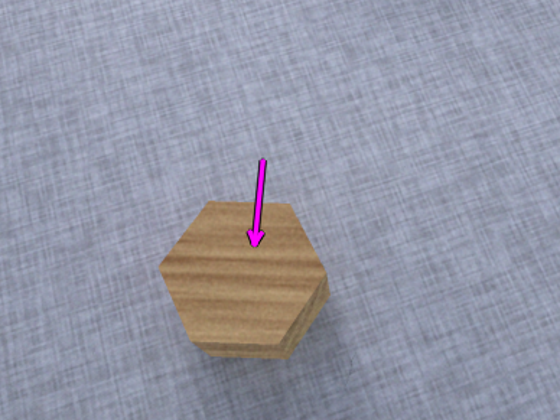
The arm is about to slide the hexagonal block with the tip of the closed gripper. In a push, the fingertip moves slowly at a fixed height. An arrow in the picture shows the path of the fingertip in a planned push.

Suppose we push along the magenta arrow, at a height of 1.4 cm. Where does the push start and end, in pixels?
From (262, 161) to (254, 243)

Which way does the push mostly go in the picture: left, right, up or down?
down

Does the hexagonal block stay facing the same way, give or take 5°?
Yes.
